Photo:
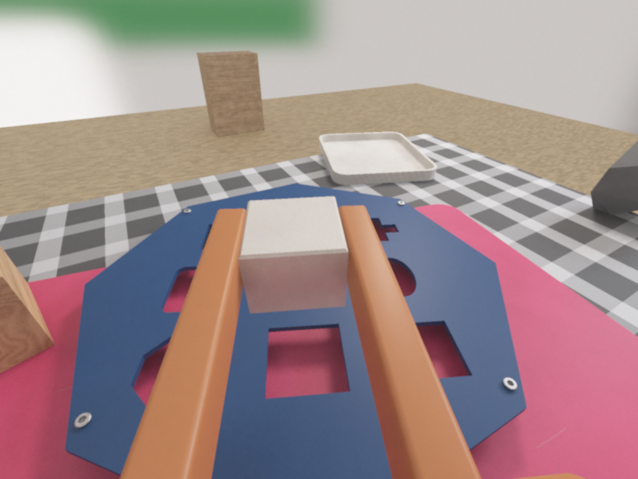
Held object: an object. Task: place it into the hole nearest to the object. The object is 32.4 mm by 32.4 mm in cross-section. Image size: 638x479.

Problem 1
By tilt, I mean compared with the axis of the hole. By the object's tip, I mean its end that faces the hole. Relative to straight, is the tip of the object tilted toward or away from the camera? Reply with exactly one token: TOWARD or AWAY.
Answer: AWAY

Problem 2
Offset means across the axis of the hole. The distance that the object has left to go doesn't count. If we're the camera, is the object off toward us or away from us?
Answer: away from us

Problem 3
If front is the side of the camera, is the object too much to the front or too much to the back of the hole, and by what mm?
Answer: Too much to the back, 5.0 mm.

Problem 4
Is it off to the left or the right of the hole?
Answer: left

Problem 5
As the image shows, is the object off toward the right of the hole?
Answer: No

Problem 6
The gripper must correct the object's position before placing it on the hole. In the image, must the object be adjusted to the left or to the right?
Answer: To the right
